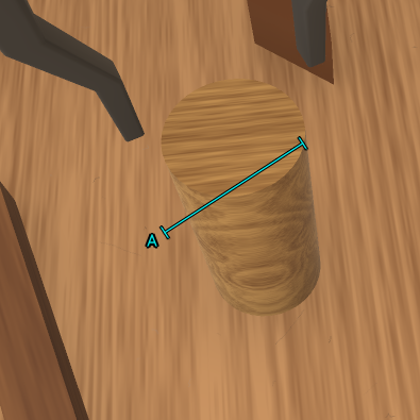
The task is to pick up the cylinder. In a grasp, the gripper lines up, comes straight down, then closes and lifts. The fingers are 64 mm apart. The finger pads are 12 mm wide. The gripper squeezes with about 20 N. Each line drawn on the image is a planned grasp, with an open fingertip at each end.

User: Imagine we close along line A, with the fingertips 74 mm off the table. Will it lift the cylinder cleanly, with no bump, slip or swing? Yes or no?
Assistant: Yes
